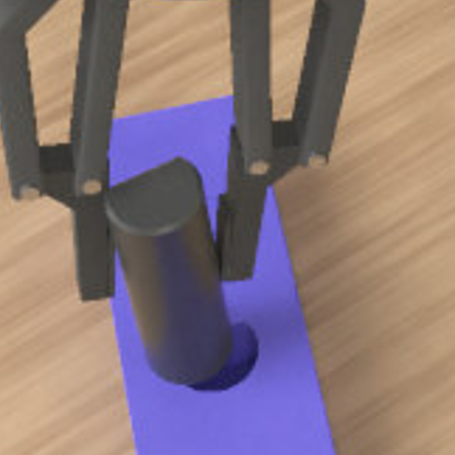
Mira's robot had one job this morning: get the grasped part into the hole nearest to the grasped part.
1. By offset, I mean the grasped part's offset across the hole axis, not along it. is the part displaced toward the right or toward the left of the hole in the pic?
toward the left

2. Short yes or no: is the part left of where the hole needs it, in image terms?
Yes

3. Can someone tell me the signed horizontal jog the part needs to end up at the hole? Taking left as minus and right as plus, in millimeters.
+6.5 mm

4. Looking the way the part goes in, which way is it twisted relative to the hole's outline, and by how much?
Counterclockwise, 14.8°

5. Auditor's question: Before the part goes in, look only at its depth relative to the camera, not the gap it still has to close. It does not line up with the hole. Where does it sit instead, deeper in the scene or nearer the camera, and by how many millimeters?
Deeper in the scene, 2.8 mm
